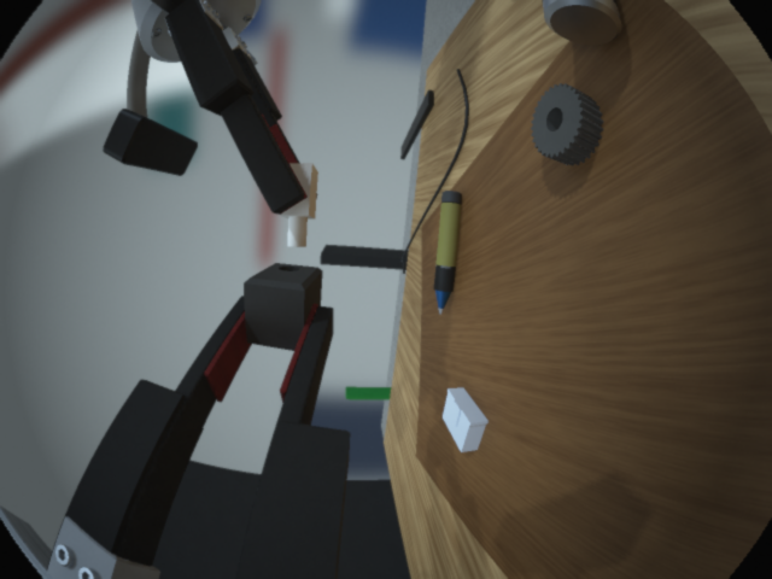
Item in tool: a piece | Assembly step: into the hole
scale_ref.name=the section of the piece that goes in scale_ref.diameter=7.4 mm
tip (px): (296, 246)
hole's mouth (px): (289, 268)
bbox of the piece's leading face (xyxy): [287, 246, 306, 247]
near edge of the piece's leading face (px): (296, 246)
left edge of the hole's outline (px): (278, 268)
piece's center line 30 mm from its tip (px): (301, 171)
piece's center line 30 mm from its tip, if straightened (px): (303, 169)
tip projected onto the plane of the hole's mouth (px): (296, 262)
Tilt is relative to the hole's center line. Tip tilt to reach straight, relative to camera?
10° away from the camera.
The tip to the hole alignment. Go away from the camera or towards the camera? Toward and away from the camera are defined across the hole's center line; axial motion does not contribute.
towards
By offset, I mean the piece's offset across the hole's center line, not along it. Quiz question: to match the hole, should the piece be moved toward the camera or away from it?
Toward it
